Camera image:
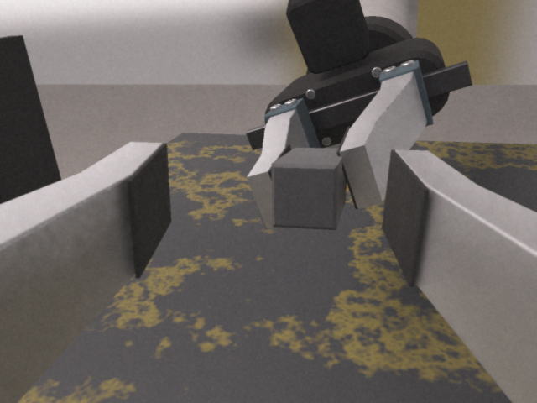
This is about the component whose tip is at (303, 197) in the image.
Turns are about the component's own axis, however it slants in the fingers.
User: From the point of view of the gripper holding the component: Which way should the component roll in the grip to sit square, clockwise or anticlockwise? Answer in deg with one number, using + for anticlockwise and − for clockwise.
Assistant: -17
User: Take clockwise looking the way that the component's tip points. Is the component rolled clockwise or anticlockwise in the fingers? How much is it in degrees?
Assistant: Anticlockwise, 17°
